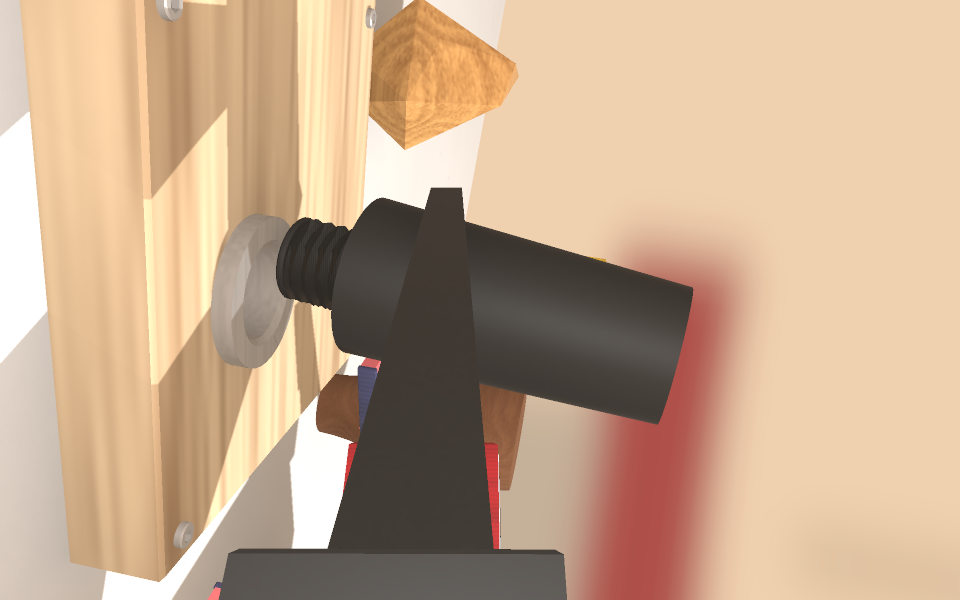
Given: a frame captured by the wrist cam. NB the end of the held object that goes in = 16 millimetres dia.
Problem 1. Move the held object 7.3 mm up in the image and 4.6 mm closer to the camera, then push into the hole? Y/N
No. That move goes the wrong way. Swing the held object's back end 5° up in the image and 5° farther from the camera, pivoting on its leading end. Move the held object 7.3 mm down in the image and 4.6 mm closer to the camera. Then slide it straight in.
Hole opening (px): [267, 292]
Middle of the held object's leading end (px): [296, 257]
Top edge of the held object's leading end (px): [305, 219]
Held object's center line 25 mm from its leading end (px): [422, 290]
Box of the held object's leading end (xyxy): [275, 219, 314, 295]
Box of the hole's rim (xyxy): [245, 245, 286, 340]
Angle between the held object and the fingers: 72°
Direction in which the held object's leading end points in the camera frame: [-0.95, -0.25, 0.20]
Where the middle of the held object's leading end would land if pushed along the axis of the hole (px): [283, 255]
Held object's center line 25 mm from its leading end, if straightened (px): [427, 278]
